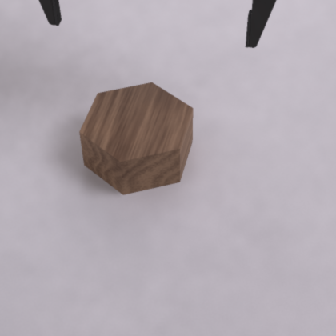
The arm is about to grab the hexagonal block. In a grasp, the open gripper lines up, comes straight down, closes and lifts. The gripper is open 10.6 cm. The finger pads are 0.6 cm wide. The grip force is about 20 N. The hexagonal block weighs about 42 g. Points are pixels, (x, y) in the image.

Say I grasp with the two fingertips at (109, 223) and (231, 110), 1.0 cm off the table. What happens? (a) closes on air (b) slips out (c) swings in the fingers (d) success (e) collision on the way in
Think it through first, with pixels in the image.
Way in: clear.
The fingers overlap it by 1.7 cm from their tips.
They meet a corner or a slope.
That's too steep for friction to hold.
Answer: b
